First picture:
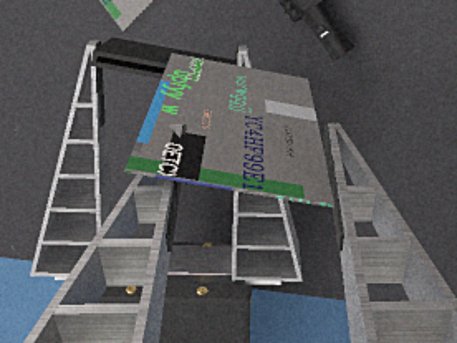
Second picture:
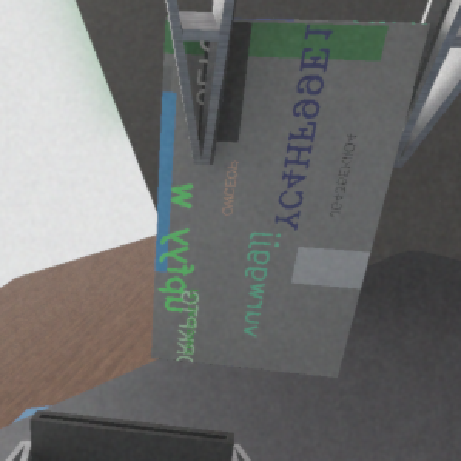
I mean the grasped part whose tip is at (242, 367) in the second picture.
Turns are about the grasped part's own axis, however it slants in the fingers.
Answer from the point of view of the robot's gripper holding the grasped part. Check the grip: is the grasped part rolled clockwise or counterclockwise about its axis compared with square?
Clockwise

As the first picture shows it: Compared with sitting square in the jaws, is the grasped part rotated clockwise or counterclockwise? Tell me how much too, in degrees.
Clockwise, 11 degrees

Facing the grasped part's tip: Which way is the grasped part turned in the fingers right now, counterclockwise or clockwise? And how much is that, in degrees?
Counterclockwise, 11 degrees
